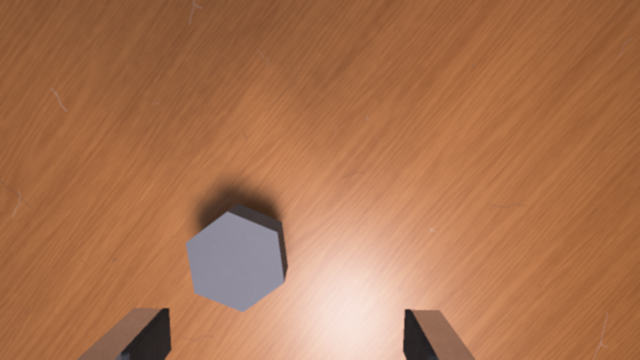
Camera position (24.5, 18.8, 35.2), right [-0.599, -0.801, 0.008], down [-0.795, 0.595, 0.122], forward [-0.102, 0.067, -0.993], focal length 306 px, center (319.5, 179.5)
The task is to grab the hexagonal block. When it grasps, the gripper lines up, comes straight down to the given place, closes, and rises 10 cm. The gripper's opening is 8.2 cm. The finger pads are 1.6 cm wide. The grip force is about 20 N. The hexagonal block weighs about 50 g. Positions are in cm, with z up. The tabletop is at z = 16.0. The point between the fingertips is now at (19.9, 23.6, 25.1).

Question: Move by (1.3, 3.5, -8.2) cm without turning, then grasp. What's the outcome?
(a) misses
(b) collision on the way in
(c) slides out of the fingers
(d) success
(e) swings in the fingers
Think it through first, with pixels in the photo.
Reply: Open fingertips: (176, 264) and (308, 265)
Their height above the table: 0.9 cm
Way in: clear.
The fingers overlap it by 1.4 cm from their tips.
Width at the pads: 5.4 cm
Once gripped, the pads press on it head-on.
Weight: about 50 g
Center of mass: (240, 255), 0.7 cm horizontally from the middle of where it's gripped
The pads can hold that.
Answer: d

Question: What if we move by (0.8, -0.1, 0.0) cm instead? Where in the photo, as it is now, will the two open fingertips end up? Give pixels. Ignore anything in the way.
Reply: (158, 308) and (393, 310)

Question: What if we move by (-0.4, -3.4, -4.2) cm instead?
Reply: (272, 241) and (441, 242)
